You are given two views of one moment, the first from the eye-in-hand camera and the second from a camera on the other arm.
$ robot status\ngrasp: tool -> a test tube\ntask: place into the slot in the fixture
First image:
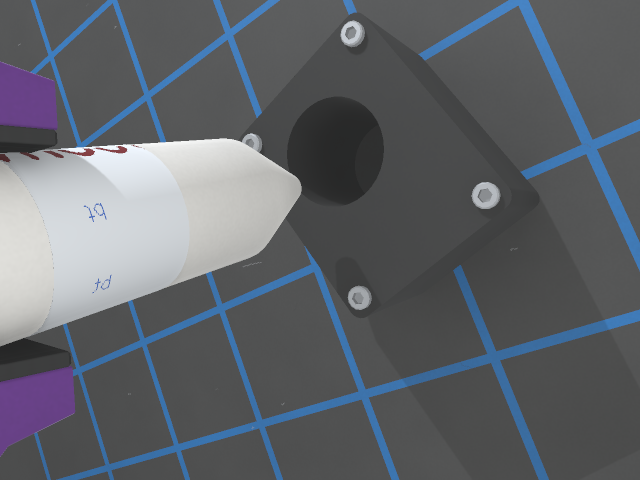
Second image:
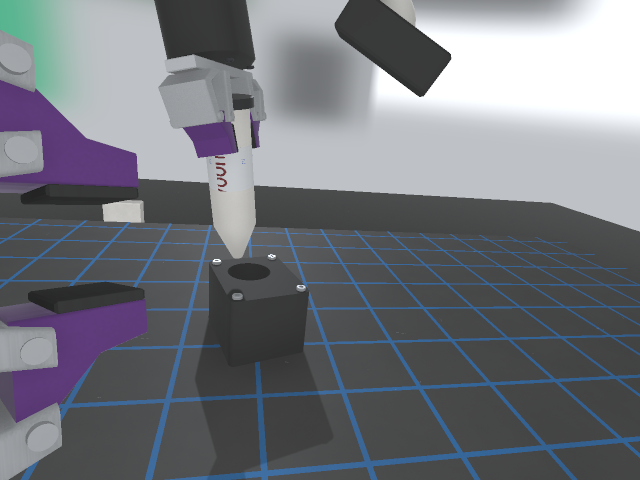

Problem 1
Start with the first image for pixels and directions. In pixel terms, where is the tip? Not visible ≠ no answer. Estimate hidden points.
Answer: (290, 187)

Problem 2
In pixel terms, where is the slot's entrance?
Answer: (333, 152)

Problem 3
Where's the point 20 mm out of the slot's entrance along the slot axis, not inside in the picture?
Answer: (297, 145)

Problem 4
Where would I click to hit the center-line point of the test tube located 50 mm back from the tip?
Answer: (150, 216)

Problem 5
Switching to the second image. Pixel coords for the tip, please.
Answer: (237, 256)

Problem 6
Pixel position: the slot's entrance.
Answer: (249, 271)

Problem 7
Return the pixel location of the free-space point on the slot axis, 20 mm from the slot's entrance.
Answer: (250, 246)

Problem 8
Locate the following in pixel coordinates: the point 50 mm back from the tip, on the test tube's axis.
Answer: (232, 190)

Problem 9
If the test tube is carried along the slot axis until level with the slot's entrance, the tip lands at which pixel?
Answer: (237, 275)

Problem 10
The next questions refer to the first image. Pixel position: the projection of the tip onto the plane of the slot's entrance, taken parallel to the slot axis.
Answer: (317, 189)

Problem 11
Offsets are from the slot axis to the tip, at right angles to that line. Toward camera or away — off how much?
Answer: 3.6 mm away from the camera.

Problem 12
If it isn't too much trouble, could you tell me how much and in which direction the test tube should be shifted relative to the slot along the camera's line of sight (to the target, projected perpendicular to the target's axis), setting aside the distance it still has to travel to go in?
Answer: 3.6 mm toward the camera

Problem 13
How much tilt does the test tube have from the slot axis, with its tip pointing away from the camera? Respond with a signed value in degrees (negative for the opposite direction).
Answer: -1.4

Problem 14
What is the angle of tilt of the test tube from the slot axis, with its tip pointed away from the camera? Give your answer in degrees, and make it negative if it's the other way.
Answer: -1.4

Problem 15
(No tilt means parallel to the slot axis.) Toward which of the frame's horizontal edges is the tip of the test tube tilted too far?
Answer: Toward the top edge

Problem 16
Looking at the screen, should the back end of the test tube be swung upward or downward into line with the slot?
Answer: upward

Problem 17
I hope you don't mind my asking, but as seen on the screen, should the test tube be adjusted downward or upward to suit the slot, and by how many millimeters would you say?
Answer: Upward, 11.4 mm

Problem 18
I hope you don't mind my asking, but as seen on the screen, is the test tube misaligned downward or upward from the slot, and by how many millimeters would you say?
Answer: Downward, 11.4 mm

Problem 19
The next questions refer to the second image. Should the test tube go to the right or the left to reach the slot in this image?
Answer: The right

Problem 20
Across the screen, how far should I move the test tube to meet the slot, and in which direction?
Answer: 8.8 mm to the right
